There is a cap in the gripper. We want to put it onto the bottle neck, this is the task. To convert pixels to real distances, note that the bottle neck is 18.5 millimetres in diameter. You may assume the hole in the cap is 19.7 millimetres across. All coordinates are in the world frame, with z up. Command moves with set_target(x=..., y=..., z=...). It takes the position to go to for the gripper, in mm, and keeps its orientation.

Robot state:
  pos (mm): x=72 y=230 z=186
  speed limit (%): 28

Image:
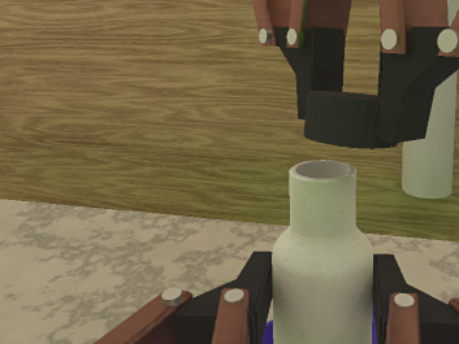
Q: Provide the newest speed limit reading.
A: 28%
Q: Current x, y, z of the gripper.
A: x=72 y=230 z=186
